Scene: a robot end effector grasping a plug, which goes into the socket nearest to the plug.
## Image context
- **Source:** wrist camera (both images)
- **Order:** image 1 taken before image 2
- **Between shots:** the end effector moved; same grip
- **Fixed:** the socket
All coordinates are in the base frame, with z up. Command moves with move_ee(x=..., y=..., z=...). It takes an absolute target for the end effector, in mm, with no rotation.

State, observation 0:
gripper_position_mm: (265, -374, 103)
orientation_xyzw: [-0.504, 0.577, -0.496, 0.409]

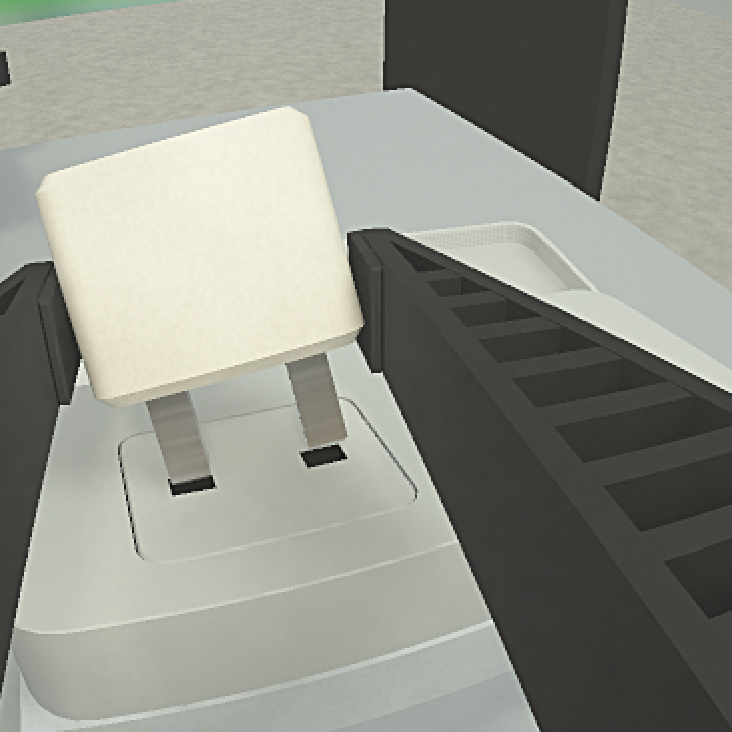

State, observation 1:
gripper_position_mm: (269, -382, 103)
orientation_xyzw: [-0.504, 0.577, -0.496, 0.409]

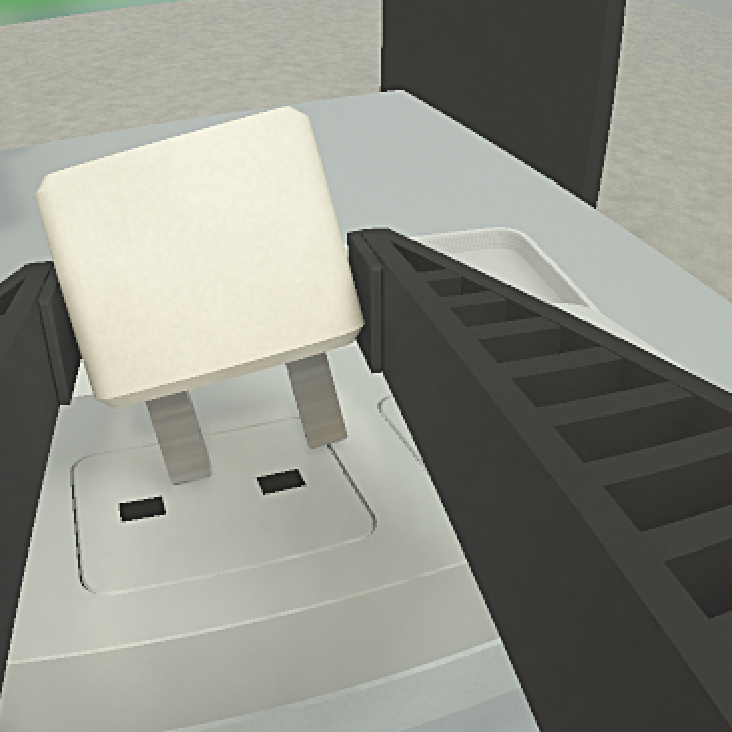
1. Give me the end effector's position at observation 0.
(265, -374, 103)
